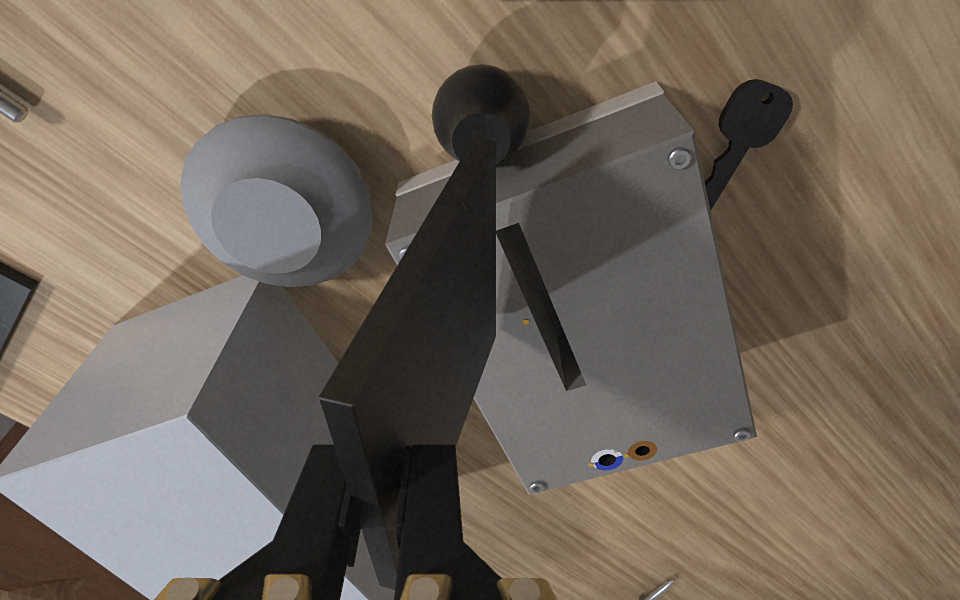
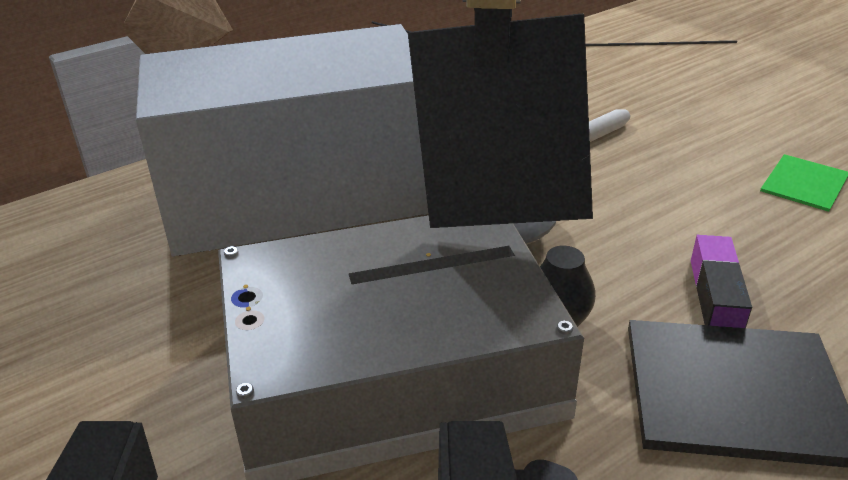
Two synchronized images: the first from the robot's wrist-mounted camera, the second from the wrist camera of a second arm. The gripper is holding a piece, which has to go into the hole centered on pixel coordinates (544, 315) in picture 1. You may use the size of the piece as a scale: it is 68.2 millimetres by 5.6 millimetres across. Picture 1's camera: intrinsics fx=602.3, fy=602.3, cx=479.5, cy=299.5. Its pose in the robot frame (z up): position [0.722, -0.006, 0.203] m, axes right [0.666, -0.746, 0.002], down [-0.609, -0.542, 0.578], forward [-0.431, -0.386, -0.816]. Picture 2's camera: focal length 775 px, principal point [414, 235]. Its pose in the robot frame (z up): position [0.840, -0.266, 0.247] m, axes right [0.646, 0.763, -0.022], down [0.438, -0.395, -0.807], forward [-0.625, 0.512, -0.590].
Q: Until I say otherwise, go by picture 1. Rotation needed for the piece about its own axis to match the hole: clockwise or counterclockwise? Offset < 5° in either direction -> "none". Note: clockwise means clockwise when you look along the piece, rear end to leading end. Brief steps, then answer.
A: Across its leading end, its midline runs from [476, 248] to [496, 251]
Matched to the hole, that would run from [477, 251] to [495, 248]
So it's rolled about 22° clockwise
So: Counterclockwise
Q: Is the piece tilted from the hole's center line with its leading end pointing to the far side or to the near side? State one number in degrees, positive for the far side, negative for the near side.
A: -6
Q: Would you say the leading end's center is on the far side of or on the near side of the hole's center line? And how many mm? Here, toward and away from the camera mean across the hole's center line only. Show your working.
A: Picture 1: leading end at [486, 250], hole at [544, 315]
Picture 2: leading end at [510, 221], hole at [432, 264]
Let g be the gap along the axis, d the offset away from picture 1's camera, and s the offset to the right in picture 1
s ≈ -15.6 mm
In picture 1 it looks -20.5 mm out along the axis: 0.61 g + 0.79 d + 0.05 s = -20.5
In picture 2 it looks 17.8 mm out along the axis: 0.78 g + 0.01 d - 0.62 s = 17.8
Solving: g = 10.8 mm, d = -33.3 mm
So: 33.3 mm to the near side
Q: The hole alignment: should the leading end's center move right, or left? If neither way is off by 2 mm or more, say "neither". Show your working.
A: Leading end at [486, 250], hole at [544, 315]
Gap along the axis ≈ 10.7 mm
Pushed straight in, it lands at [486, 231]
Its miss has a component of 50.5 px left
Scale that way ≈ 3.23 px/mm
Offset = 50.5 / 3.23 = 15.6 mm
So: Right
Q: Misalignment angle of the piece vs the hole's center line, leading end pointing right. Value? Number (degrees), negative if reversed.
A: 17
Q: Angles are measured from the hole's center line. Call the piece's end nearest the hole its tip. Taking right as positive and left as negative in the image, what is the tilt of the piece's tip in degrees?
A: 17°
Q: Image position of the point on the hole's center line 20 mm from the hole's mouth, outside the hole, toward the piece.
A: [550, 355]
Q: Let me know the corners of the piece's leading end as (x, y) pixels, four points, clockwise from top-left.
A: [473, 137], [496, 140], [496, 335], [479, 332]
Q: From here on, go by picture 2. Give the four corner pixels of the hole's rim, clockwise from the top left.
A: [348, 273], [509, 245], [515, 255], [351, 284]
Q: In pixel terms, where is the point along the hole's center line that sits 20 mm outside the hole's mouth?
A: [432, 225]
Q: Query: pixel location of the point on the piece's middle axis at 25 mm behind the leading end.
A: [505, 164]
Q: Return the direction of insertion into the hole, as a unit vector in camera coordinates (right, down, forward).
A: [0.02, 0.81, 0.59]
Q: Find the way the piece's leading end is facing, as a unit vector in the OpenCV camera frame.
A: [0.11, 0.94, 0.32]
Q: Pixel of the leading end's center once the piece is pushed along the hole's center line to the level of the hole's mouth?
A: [509, 241]
